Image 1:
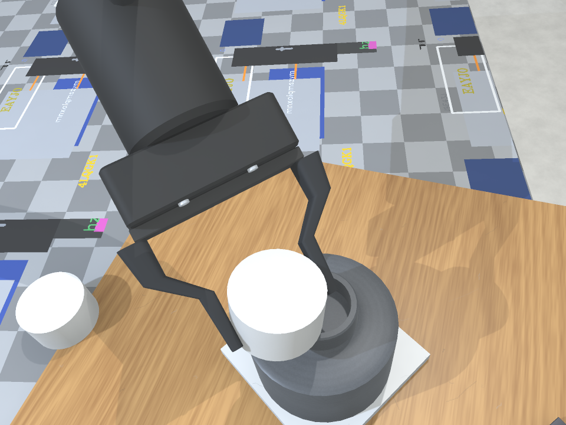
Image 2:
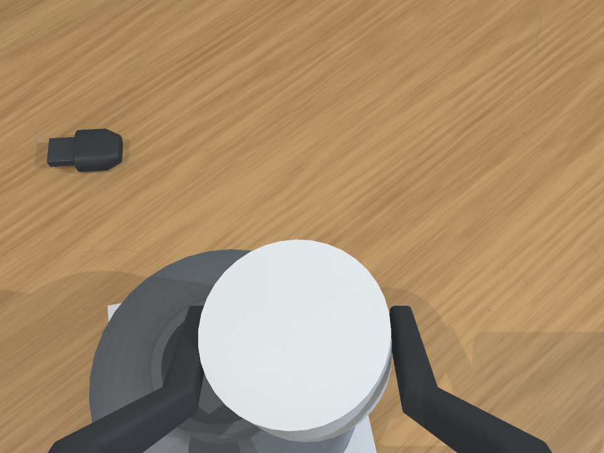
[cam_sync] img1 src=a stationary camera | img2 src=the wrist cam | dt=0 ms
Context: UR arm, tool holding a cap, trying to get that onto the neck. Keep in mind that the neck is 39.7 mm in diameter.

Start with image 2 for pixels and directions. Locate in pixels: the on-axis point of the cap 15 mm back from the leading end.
(299, 340)

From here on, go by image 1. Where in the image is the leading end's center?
(276, 318)

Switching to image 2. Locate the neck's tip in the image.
(220, 363)

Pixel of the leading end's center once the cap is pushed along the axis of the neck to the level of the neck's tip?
(306, 362)

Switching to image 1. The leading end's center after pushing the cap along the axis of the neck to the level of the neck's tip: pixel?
(278, 327)

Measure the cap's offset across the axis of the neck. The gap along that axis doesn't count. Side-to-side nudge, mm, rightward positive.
22 mm

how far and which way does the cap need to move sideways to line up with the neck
22 mm right

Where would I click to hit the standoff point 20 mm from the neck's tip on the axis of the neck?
(317, 283)

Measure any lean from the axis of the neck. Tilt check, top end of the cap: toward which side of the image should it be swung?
Left

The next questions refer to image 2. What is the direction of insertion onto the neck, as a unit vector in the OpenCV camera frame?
[0.00, 0.40, 0.92]

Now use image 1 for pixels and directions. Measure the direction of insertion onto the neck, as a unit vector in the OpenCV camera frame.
[0.09, 0.61, 0.79]

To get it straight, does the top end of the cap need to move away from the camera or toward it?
Toward

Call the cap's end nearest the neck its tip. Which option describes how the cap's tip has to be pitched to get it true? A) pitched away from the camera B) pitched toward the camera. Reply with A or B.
A

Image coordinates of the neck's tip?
(319, 302)

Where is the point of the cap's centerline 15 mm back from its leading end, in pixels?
(277, 301)

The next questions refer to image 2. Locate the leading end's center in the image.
(307, 354)

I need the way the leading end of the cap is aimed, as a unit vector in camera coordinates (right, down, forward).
[0.14, 0.39, 0.91]

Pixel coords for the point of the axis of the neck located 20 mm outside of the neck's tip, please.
(210, 346)

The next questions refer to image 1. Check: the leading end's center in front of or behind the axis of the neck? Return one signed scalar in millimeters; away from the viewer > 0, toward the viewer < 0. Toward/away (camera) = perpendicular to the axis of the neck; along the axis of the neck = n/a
-10

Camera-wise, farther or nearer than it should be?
Nearer

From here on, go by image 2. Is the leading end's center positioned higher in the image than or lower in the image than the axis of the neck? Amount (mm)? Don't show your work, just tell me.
0 mm
